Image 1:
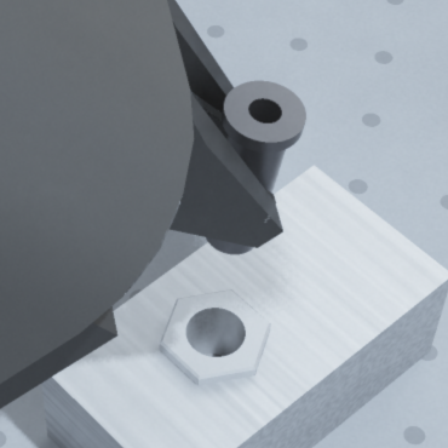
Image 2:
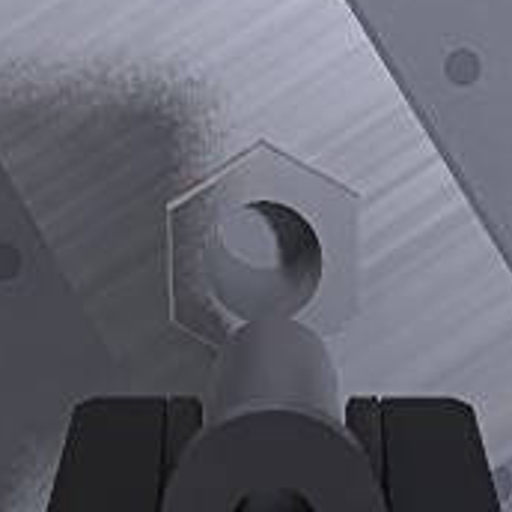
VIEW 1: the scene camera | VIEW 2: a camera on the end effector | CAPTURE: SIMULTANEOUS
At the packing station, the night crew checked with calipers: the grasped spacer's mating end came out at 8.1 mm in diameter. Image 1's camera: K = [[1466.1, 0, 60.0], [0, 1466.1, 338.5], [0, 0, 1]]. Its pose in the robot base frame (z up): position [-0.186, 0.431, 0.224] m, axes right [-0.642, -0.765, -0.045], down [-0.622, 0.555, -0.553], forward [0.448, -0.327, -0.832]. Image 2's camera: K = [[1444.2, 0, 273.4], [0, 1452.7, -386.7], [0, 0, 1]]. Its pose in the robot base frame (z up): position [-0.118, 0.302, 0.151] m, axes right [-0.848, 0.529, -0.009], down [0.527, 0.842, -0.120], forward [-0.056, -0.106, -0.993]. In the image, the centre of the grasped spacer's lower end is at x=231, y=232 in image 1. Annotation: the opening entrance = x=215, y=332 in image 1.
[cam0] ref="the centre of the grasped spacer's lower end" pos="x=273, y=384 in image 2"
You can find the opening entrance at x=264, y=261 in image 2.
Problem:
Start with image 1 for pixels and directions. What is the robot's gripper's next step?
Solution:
Tilt the grasped spacer's back end 7° to the left, pivoting on its tip. Move the grasped spacer 1.2 mm to the left and 0.7 mm away from the viewer. Then push it straight in.

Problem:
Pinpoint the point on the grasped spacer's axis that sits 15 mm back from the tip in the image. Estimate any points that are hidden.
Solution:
x=250, y=165

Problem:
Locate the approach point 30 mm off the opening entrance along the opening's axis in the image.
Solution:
x=224, y=216

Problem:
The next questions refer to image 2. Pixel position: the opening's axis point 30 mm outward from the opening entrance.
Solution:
x=257, y=417

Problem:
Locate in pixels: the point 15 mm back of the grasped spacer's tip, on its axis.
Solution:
x=273, y=461

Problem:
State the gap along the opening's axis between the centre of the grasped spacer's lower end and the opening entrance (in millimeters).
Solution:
27.3

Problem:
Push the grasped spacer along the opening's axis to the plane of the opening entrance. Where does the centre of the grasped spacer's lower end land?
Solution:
x=276, y=250

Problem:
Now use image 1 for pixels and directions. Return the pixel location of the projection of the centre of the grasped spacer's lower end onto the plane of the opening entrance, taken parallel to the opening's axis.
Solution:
x=222, y=336
